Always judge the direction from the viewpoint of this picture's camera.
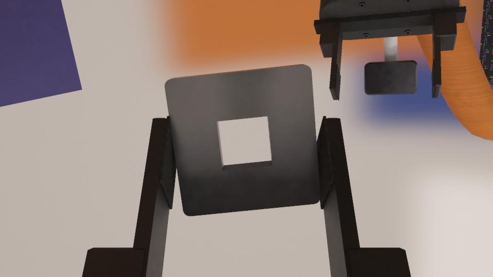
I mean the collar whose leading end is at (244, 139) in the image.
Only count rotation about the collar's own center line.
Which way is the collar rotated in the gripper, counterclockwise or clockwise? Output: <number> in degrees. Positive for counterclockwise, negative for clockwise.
+6
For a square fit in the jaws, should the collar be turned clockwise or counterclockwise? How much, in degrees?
Clockwise, 6°
